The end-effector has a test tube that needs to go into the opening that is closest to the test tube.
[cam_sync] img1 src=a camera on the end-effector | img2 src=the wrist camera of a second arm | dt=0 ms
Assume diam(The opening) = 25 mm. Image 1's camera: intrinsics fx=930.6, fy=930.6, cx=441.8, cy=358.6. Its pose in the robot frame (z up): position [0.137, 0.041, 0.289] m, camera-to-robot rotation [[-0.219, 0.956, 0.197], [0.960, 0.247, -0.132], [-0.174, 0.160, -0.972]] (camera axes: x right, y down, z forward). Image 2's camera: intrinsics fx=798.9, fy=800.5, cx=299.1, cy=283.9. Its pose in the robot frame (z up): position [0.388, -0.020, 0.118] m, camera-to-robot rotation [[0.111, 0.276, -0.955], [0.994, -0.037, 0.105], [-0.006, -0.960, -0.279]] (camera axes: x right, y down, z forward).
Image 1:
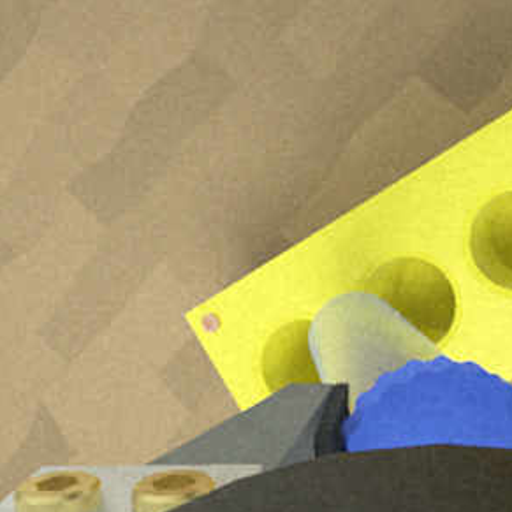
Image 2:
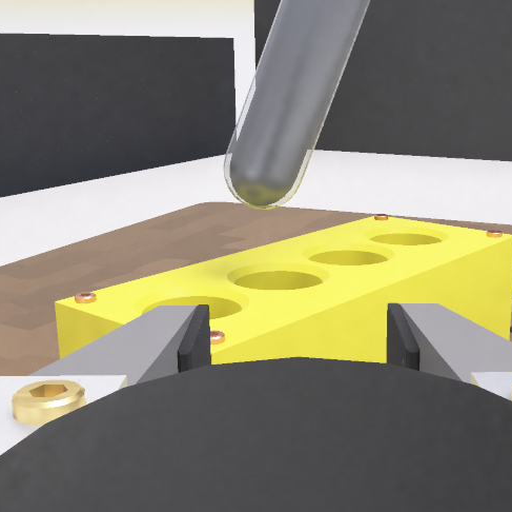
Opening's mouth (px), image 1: (406,306)
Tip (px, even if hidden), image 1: (351,330)
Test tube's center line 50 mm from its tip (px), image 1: (381,374)
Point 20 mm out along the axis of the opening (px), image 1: (388,314)
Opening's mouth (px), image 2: (278,275)
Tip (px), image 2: (249,206)
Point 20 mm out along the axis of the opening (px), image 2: (277,205)
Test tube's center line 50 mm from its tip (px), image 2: (317,22)
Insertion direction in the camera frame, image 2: [0.01, 0.96, 0.28]
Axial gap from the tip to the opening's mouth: 21.0 mm
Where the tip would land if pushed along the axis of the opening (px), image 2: (251,282)
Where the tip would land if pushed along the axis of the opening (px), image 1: (373,320)

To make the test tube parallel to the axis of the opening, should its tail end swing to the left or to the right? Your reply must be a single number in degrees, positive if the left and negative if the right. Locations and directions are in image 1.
22

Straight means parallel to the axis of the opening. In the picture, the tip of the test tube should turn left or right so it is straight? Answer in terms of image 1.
right

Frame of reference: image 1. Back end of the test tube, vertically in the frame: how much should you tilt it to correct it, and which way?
2°, up

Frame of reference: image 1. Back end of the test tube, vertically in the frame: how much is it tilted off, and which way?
2°, down

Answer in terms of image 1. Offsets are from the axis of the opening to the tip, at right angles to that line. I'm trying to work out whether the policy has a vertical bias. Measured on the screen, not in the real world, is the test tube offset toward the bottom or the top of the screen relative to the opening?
Bottom

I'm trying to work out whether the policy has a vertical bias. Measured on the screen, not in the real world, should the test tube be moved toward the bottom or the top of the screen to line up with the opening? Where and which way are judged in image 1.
Top

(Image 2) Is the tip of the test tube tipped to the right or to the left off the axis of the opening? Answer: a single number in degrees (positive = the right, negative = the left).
-21

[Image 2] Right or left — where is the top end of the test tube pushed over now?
It is pushed over to the right.

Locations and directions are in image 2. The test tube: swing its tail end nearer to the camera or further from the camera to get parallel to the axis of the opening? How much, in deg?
Nearer, 5°

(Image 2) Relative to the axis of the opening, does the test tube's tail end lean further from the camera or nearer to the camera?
Further
